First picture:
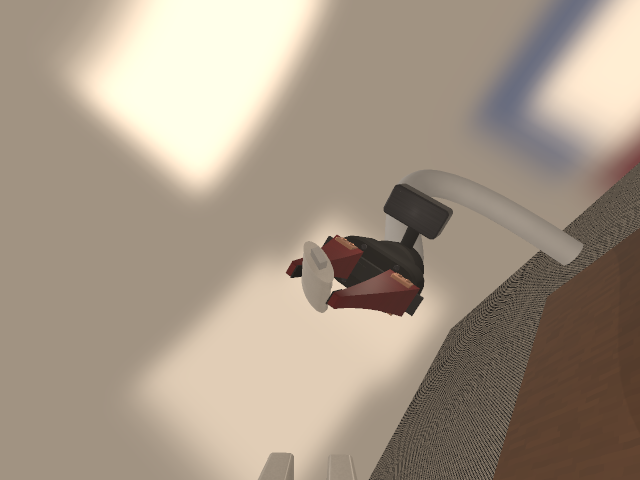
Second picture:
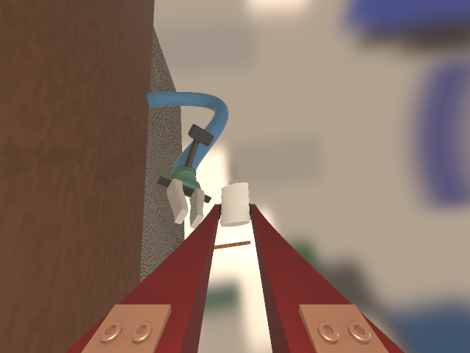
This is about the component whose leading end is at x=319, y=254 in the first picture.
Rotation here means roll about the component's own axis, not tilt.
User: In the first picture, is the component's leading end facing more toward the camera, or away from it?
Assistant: Toward
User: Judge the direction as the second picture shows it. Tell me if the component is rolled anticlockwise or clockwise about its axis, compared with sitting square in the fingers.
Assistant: Anticlockwise
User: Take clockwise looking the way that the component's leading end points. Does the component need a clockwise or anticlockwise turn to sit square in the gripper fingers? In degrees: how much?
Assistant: 25° clockwise
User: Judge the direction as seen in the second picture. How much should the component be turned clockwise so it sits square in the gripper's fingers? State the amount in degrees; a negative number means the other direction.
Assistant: 25
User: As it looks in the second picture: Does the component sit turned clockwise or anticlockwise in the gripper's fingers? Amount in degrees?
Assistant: 25° anticlockwise
